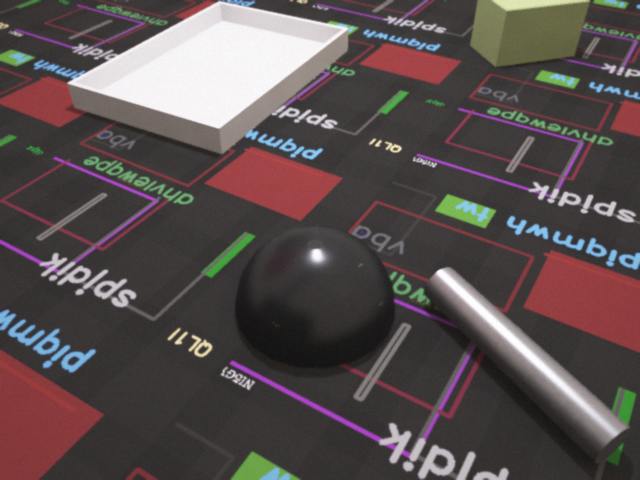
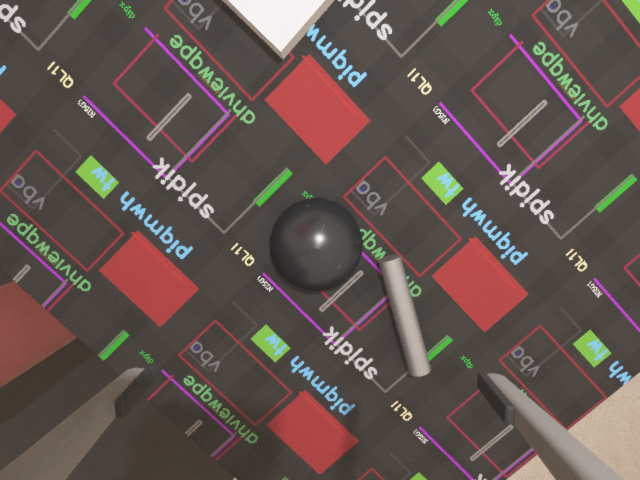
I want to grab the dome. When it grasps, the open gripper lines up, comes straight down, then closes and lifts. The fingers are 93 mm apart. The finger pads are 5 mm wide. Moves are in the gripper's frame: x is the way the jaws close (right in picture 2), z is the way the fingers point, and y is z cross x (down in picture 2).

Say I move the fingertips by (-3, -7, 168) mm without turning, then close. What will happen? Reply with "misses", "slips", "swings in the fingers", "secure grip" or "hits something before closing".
slips
